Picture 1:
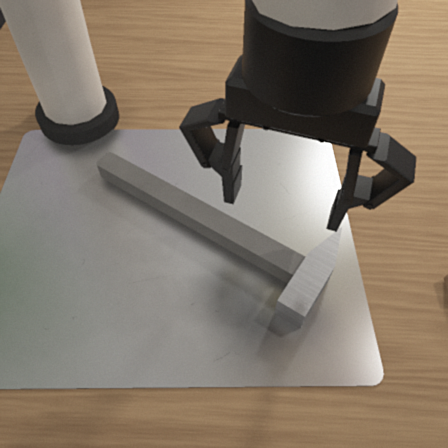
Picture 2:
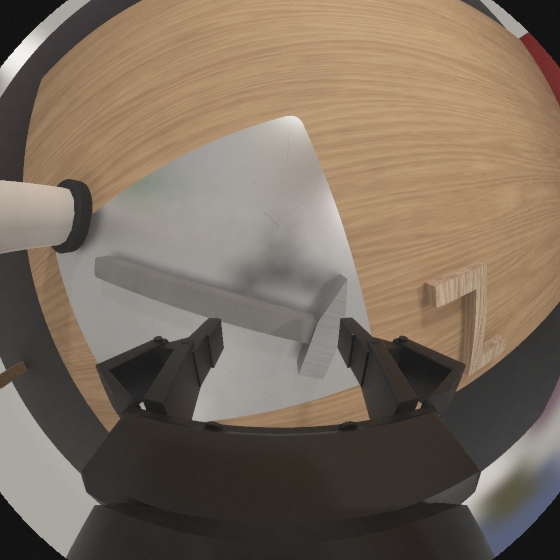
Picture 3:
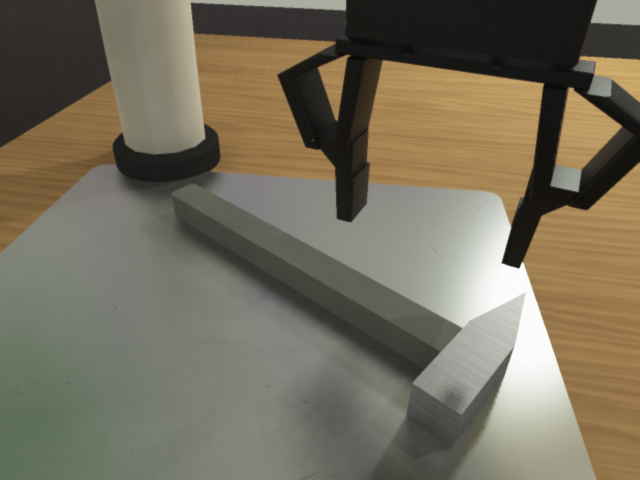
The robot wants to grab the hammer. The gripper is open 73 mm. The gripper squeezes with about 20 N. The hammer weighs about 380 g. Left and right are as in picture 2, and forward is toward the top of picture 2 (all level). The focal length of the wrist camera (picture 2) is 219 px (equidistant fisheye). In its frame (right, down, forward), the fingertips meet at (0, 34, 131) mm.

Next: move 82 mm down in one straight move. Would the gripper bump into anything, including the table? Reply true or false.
true

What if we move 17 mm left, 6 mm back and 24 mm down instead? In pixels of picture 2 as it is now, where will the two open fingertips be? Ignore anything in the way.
(209, 326) and (307, 327)

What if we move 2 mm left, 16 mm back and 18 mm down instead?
(227, 343) and (327, 343)

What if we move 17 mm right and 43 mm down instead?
(256, 311) and (345, 310)

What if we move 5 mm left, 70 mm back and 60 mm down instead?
(239, 371) and (312, 371)
